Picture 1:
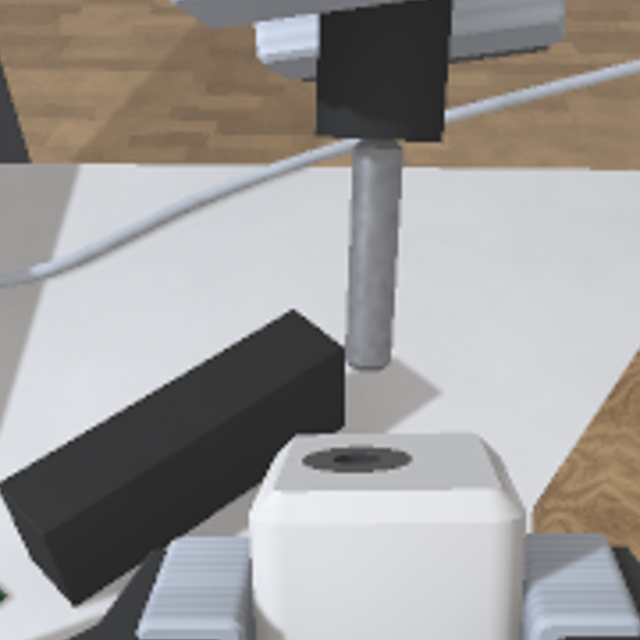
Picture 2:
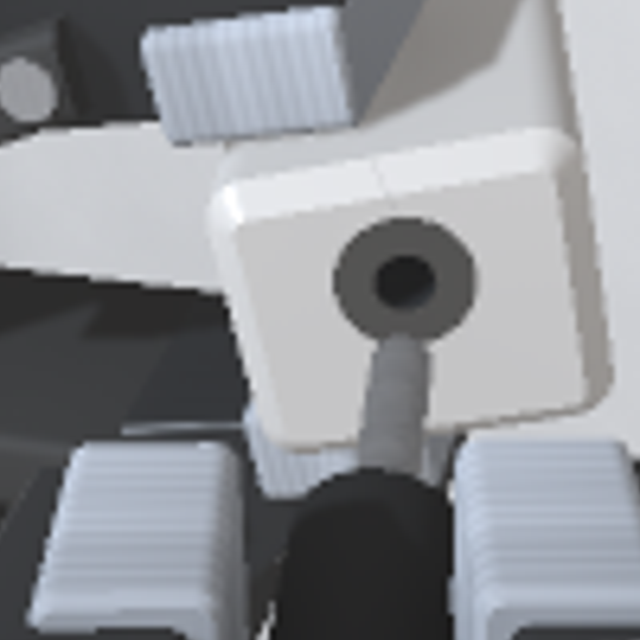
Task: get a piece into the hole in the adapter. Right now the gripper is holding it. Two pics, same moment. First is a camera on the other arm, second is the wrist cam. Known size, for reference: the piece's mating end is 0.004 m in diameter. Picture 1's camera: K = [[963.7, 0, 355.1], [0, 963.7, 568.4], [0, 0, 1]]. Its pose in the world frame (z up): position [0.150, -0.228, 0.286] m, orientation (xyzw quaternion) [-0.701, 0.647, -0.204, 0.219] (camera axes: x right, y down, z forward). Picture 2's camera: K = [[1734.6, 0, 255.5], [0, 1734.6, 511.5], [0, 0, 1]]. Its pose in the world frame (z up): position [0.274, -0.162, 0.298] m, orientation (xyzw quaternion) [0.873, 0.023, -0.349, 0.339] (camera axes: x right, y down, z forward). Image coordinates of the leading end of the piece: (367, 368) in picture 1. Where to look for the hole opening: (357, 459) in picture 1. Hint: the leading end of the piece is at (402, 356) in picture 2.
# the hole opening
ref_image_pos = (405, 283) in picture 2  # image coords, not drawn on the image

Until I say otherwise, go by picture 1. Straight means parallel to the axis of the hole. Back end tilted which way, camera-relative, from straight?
Toward the camera.
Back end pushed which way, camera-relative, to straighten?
Away from the camera.
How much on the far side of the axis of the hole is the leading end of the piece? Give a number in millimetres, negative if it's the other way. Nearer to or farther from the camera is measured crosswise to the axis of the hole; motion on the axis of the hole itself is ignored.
-0.2
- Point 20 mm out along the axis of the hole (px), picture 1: (352, 221)
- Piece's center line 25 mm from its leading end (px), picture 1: (383, 39)
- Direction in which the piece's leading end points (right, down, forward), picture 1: [-0.04, 0.91, 0.41]
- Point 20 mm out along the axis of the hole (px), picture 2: (399, 443)
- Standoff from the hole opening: 8.1 mm
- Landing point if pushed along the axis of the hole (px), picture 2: (404, 297)
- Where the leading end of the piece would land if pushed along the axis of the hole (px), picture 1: (369, 459)
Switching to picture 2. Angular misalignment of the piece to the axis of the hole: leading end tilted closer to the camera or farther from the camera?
Closer
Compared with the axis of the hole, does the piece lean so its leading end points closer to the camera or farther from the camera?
Closer
